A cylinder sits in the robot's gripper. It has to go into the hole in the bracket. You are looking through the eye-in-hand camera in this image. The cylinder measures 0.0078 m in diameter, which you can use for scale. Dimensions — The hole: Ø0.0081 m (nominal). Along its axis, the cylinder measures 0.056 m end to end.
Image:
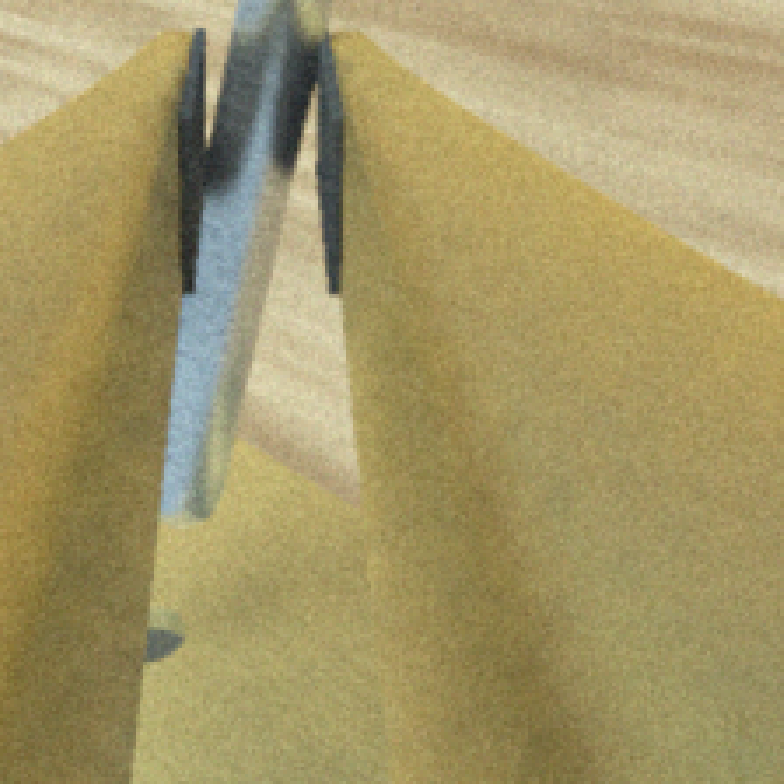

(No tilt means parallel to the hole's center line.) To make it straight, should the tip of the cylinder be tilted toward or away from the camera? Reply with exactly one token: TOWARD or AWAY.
TOWARD

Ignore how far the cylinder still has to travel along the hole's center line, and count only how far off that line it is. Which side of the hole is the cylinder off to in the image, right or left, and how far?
Right, 3.8 mm

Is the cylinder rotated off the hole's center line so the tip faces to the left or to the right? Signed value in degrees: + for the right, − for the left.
-15

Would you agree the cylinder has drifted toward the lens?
Yes

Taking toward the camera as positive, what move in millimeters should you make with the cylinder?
-3.7 mm
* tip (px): x=174, y=518
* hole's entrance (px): x=145, y=634
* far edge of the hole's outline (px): x=143, y=607
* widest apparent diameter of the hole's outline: 84 px
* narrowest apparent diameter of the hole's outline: 55 px
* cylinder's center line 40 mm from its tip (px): x=260, y=118
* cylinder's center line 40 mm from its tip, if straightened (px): x=133, y=105
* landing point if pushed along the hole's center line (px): x=187, y=654
